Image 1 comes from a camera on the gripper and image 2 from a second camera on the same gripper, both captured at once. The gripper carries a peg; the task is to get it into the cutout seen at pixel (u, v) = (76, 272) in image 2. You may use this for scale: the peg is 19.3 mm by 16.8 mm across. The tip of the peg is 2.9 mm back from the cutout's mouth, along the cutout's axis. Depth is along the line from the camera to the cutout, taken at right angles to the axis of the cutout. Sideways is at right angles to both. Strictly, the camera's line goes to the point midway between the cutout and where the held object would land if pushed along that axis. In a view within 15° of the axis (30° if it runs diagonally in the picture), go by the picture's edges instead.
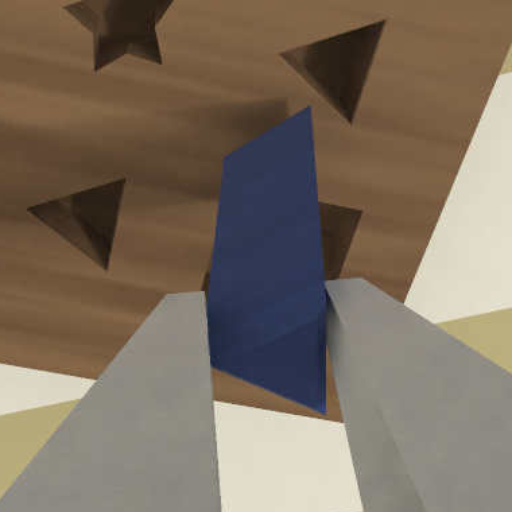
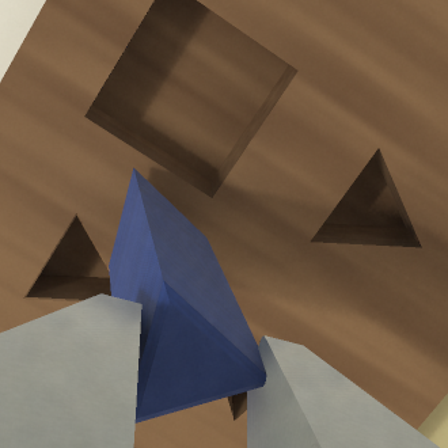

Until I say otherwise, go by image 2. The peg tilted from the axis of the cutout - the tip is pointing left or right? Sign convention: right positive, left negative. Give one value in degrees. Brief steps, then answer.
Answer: Tip at (149, 222)
50 mm back along its center line: (174, 316)
If it were straight, that would be at (134, 324)
The difference has a component of 37.3 px right
At about 7.32 px/mm, that's 37.3 / 7.32 = 5.1 mm
Its rear end leans asin(5.1 / 50) = 6° that way, so its tip points left
Final answer: -6
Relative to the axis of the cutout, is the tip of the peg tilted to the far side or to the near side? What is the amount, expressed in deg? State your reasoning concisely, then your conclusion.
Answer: Tip at (149, 222)
50 mm back along its center line: (174, 316)
If it were straight, that would be at (134, 324)
The difference has a component of 16.7 px to the near side
At about 6.79 px/mm, that's 16.7 / 6.79 = 2.5 mm
Its rear end leans asin(2.5 / 50) = 3° that way, so its tip points to the far side
Final answer: 3° to the far side
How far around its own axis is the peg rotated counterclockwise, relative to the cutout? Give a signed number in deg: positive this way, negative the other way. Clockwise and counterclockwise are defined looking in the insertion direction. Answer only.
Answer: +18
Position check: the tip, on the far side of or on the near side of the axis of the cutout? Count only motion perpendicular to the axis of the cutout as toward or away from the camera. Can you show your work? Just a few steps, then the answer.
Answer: Image 2: tip at (149, 222), cutout at (76, 272)
Image 1: tip at (281, 151), cutout at (338, 67)
Let g be the gap along the axis, d the offset away from image 2's camera, and s the offset to the right in image 2
s ≈ 11.1 mm
In image 2 it looks -13.6 mm out along the axis: 0.35 g + 0.93 d - 0.08 s = -13.6
In image 1 it looks 8.1 mm out along the axis: 0.33 g - 0.83 d - 0.45 s = 8.1
Solving: g = 2.7 mm, d = -14.7 mm
Final answer: near side
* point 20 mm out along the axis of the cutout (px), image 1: (356, 101)
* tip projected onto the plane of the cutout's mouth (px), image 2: (150, 218)
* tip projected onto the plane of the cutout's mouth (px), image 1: (280, 146)
